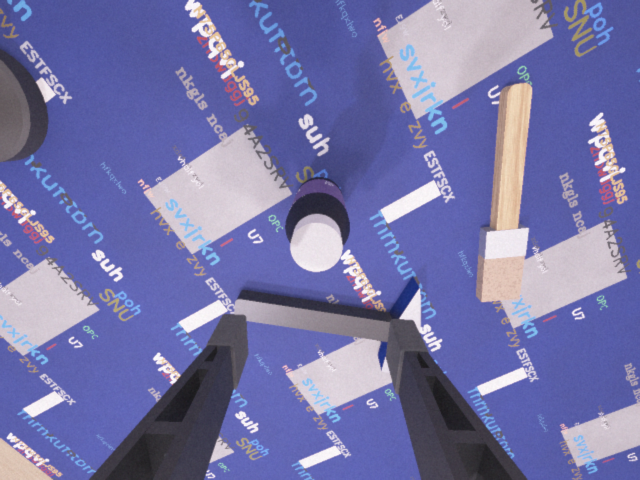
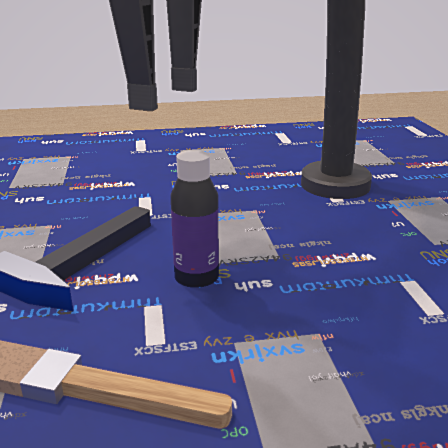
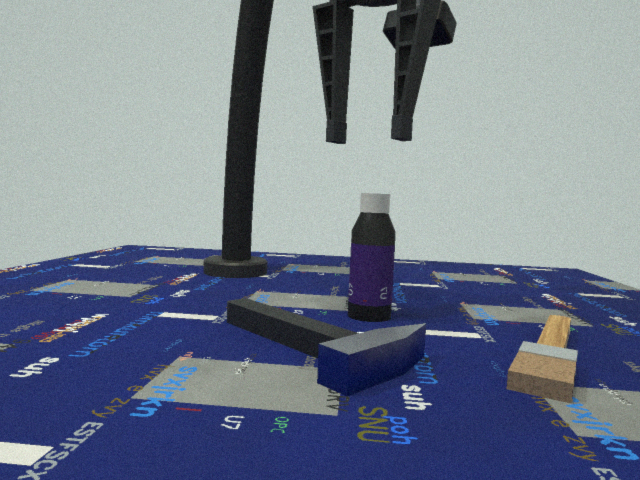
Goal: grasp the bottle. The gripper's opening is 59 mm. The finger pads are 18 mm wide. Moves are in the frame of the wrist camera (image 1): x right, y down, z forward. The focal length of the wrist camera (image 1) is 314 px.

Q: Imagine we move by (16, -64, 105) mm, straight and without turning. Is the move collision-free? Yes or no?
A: No
